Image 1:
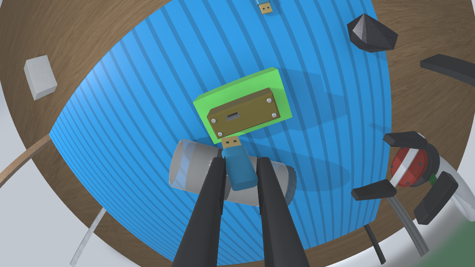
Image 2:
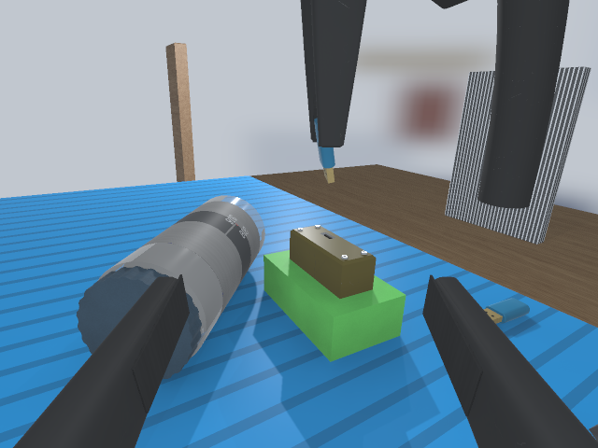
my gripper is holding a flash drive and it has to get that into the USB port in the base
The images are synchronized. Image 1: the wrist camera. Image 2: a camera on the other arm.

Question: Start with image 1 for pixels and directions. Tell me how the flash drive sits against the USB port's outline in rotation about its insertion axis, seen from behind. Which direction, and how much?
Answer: Clockwise, 21 degrees

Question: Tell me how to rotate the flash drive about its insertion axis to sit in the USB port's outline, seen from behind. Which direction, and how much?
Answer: Counterclockwise, 21 degrees

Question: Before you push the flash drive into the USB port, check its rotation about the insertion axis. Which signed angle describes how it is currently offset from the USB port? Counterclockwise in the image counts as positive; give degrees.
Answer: -21°

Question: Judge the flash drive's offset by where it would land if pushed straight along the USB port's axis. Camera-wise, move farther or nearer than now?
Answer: Nearer

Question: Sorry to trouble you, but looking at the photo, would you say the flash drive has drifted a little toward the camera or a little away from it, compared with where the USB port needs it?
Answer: away

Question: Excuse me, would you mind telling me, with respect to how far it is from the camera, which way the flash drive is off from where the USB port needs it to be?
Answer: Too far from the camera

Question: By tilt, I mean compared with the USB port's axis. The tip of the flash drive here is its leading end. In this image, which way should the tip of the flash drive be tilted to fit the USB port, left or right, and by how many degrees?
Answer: Right, 18 degrees

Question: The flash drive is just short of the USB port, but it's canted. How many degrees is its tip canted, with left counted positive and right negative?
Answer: +18°

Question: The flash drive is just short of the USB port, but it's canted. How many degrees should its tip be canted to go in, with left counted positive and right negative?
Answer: -18°

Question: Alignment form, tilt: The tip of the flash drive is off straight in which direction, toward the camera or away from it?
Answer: The tip is off straight by 11° toward the camera.

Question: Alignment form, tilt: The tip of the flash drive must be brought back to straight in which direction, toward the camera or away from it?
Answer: The tip must be brought back 11° away from the camera.
